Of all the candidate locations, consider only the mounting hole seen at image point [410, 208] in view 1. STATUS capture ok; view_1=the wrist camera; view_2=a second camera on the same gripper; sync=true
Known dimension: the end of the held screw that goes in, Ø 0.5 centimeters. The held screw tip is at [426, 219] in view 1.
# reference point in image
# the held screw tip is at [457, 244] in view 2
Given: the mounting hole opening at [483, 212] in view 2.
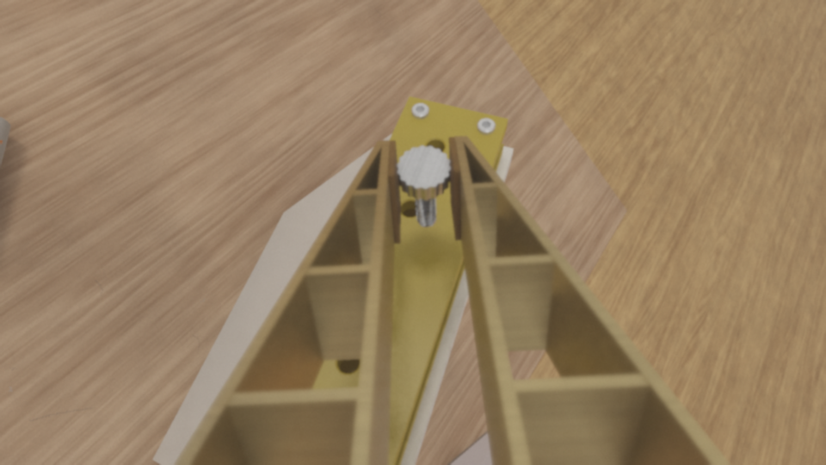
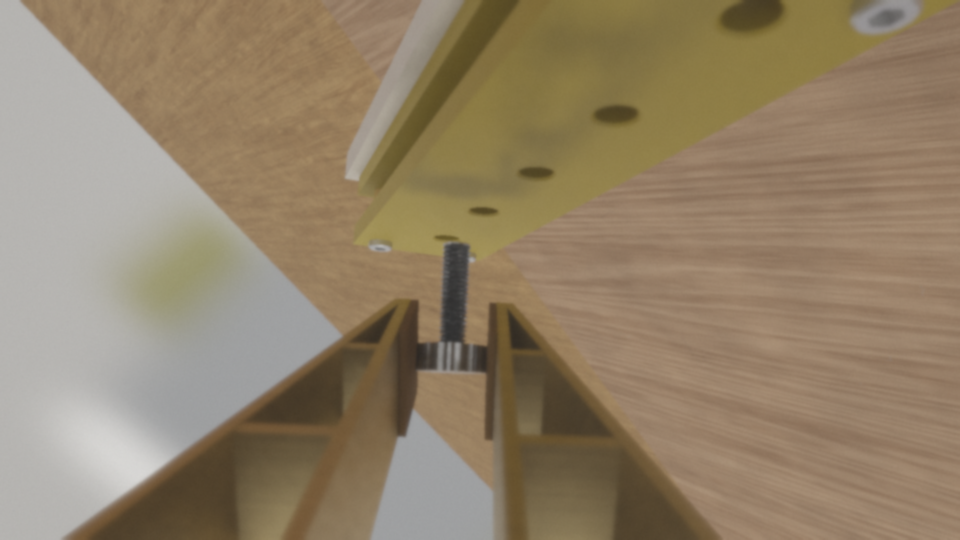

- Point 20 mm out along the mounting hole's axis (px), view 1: [406, 165]
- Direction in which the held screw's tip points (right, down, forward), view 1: [0.05, 0.51, 0.86]
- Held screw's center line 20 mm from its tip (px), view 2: [451, 360]
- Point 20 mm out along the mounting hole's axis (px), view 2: [478, 315]
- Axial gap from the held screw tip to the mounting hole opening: 9 mm
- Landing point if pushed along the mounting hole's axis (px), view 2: [459, 195]
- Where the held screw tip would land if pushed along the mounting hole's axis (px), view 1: [427, 236]
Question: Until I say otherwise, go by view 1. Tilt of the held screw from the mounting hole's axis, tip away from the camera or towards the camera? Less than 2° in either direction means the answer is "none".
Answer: none
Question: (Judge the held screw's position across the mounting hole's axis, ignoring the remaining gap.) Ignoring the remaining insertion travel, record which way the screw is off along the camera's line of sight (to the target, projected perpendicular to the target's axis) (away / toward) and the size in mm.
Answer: Toward, 9 mm
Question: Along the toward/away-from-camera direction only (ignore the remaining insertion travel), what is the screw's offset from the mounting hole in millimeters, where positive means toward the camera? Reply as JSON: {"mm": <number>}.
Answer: {"mm": 9}
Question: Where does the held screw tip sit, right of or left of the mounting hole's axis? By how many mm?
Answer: Right, 4 mm
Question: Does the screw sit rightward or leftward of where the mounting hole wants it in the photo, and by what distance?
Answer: Rightward, 4 mm
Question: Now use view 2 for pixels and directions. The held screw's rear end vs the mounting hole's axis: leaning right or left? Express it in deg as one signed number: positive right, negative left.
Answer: 0.6
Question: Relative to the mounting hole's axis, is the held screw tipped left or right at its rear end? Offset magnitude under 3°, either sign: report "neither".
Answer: neither
